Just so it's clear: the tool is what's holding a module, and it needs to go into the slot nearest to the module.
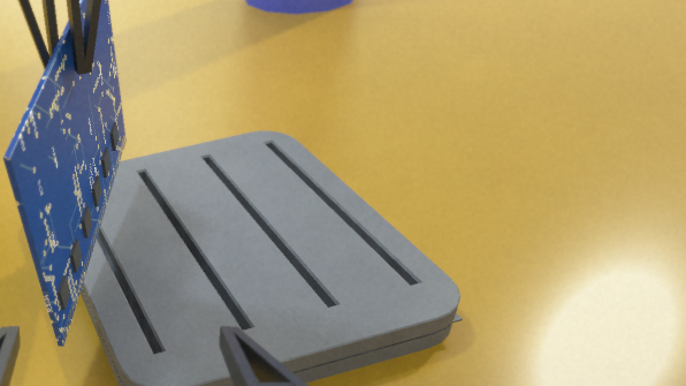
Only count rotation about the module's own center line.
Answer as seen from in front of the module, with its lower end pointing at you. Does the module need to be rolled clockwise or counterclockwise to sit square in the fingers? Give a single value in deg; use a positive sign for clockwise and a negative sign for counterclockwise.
28.0
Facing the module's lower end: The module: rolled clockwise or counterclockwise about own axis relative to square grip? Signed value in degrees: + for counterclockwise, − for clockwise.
28.0
